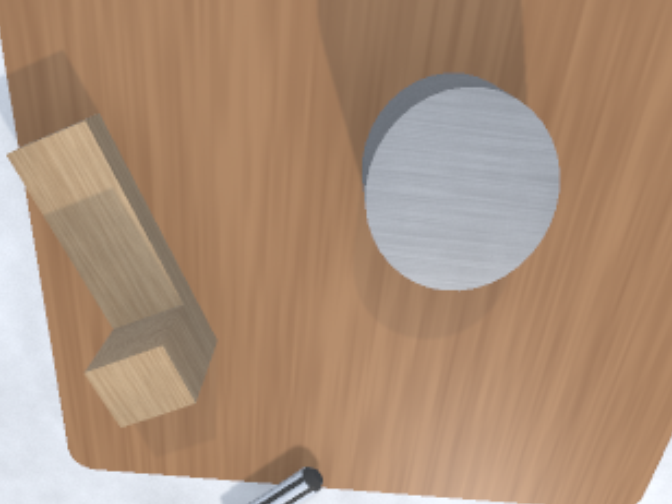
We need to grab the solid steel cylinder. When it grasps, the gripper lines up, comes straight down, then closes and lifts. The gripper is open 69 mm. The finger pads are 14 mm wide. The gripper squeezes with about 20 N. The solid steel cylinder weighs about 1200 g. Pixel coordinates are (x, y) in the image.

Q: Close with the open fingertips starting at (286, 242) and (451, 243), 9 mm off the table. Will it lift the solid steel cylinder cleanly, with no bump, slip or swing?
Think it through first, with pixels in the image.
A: Way in: a finger hits the solid steel cylinder at (471, 259).
Answer: No
